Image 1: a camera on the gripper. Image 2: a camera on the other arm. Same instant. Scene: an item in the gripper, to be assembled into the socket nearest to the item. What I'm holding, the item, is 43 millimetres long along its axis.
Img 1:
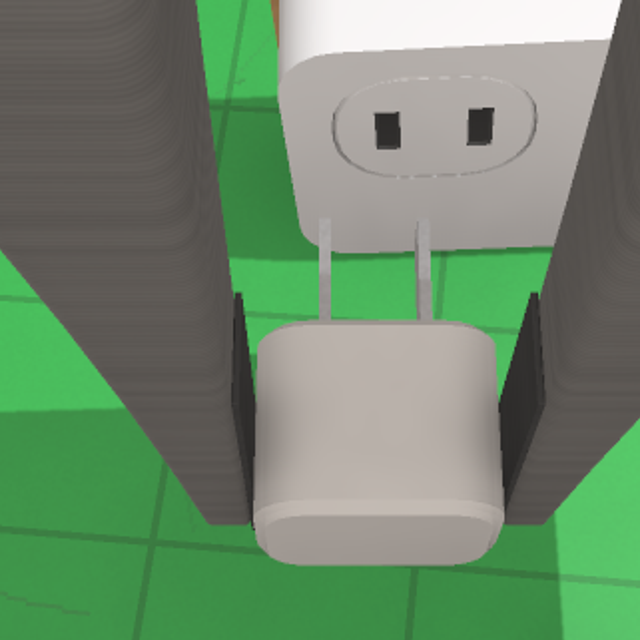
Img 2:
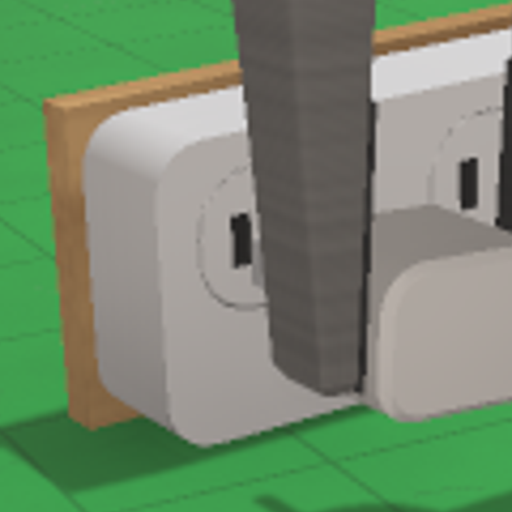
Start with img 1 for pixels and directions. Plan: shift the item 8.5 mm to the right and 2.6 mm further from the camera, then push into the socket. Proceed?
Not yet. Twist the item 4° anticlockwise, as seen from its tail end. Then make that move, and guide it straight in.
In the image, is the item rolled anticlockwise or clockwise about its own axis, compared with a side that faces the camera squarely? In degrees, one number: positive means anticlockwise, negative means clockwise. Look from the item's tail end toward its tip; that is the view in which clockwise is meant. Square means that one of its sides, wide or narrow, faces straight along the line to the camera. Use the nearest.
-2
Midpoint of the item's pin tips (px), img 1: x=373, y=229
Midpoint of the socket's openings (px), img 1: x=433, y=129
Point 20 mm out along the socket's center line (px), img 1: x=438, y=255
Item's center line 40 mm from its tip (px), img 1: x=377, y=516
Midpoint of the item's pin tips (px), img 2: x=292, y=254
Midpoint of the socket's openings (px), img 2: x=277, y=231
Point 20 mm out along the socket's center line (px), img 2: x=352, y=264
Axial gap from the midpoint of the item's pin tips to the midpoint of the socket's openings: 17.4 mm
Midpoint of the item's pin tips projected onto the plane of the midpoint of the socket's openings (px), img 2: x=228, y=226
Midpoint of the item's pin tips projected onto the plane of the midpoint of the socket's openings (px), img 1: x=371, y=120
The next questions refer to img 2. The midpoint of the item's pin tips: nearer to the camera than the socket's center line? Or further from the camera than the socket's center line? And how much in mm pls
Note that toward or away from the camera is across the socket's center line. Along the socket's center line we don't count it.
Nearer, 8.6 mm
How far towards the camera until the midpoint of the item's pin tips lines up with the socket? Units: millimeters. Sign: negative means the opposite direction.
-8.6
